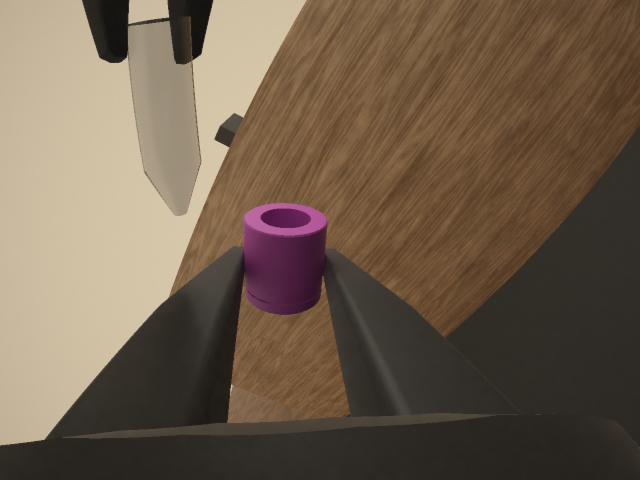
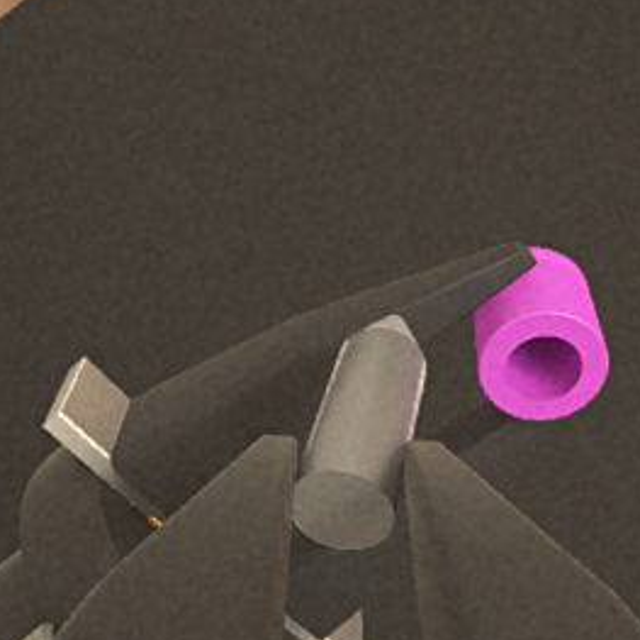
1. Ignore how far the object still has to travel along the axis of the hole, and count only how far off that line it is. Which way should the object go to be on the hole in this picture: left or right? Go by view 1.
right
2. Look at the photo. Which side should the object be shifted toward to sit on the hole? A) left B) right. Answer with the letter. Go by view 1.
B
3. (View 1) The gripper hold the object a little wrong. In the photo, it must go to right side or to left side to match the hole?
Right side
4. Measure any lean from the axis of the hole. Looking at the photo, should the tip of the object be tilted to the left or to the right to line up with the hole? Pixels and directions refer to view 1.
To the left.
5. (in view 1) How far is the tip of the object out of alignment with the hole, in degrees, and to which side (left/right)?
4.5 degrees, right
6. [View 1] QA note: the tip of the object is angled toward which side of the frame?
Right
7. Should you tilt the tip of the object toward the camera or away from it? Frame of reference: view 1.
toward
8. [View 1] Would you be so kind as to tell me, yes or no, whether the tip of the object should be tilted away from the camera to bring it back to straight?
No
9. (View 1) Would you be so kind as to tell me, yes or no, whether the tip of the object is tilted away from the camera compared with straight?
Yes
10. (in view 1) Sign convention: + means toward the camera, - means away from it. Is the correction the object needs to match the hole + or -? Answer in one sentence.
The correction is -.
